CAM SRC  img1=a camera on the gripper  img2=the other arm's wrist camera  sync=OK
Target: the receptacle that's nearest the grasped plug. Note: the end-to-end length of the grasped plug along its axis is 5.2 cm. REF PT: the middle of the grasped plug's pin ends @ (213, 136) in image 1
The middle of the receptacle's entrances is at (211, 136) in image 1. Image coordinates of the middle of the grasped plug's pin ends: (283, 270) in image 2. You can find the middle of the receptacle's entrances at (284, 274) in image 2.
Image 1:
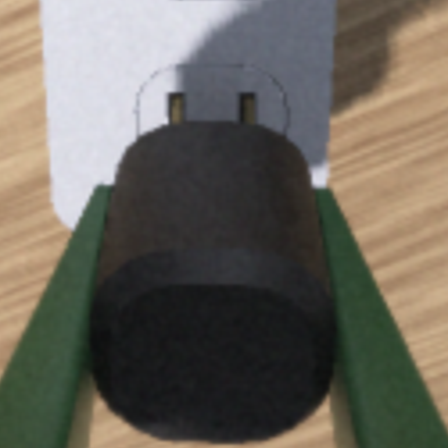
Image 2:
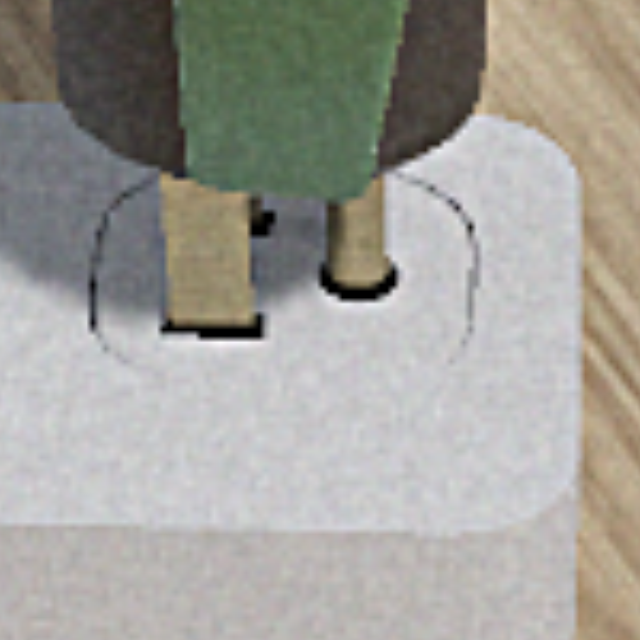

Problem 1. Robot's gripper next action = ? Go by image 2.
It's lined up and straight, so guide it straight in.
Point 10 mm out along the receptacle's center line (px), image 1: (211, 168)
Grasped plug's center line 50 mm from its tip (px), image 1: (212, 351)
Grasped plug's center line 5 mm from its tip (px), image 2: (280, 216)
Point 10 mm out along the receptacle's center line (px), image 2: (279, 165)
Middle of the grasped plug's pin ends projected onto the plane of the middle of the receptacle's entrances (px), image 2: (283, 271)
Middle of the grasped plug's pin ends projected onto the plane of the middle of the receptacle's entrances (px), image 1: (213, 136)
